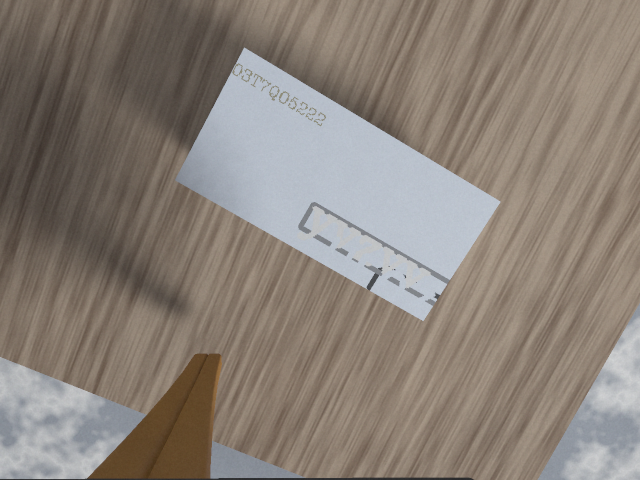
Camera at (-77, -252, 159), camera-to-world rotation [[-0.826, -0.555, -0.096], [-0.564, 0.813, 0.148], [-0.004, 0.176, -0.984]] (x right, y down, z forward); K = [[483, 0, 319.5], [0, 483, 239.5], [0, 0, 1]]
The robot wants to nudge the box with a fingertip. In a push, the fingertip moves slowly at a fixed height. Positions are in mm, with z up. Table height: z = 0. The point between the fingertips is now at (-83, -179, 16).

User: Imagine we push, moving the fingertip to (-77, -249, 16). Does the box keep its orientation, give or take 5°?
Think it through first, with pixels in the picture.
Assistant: The push goes from (208, 358) to (316, 161).
In the picture, it goes mostly up.
The center of mass is at (335, 185).
The push's line passes left of the center of mass.
Pushing up, left of the center of mass, turns it clockwise.
Answer: No
